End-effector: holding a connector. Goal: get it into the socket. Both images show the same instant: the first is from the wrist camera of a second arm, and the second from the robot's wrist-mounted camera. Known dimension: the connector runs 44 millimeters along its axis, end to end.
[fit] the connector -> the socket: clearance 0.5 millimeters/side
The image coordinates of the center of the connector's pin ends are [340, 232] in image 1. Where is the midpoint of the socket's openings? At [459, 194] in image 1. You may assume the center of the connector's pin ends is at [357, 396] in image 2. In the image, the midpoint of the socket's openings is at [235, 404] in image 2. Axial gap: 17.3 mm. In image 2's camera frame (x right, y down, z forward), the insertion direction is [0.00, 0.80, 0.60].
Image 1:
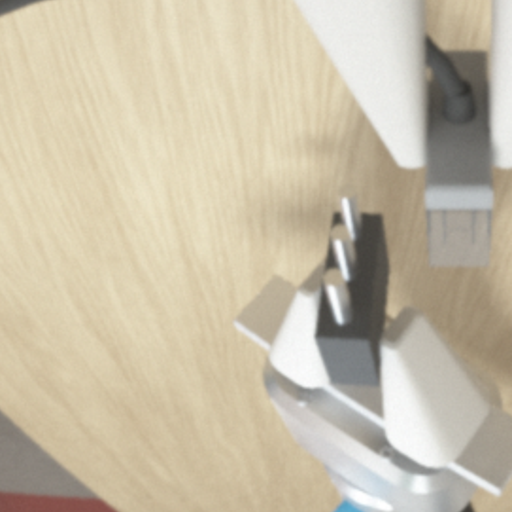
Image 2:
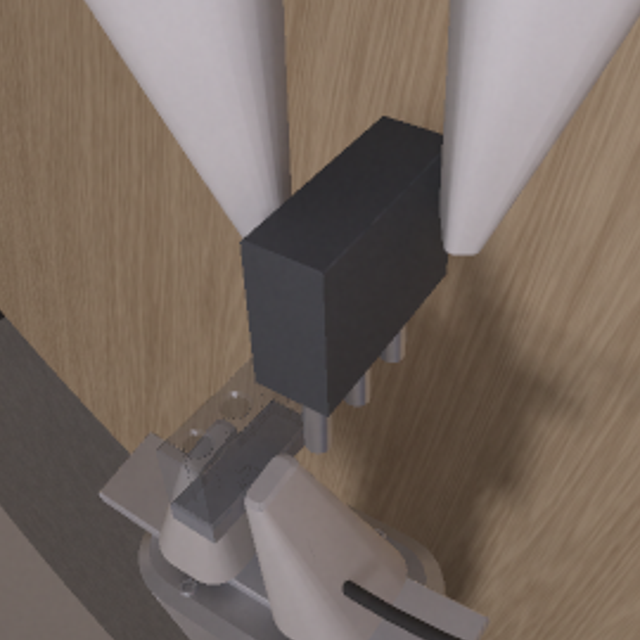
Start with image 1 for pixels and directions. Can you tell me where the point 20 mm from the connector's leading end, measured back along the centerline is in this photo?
[351, 279]
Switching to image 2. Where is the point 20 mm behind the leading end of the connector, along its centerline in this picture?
[356, 311]
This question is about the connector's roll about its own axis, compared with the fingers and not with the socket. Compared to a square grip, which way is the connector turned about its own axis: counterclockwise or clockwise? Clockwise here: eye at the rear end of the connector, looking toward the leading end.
Clockwise
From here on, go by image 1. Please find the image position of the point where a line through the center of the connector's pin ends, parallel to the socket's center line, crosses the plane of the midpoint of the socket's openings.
[330, 185]
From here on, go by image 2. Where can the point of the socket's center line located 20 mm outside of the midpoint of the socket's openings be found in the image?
[225, 332]
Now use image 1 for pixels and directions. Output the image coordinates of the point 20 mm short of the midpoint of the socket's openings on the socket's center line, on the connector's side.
[459, 249]
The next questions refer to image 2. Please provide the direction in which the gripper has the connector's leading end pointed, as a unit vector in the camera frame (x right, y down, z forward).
[0.00, 0.80, 0.60]
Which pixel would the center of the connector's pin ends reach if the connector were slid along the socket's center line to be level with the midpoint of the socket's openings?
[357, 457]
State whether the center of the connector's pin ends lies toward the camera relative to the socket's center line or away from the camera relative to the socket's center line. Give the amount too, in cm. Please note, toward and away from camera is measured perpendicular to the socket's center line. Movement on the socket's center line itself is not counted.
1.5 cm toward
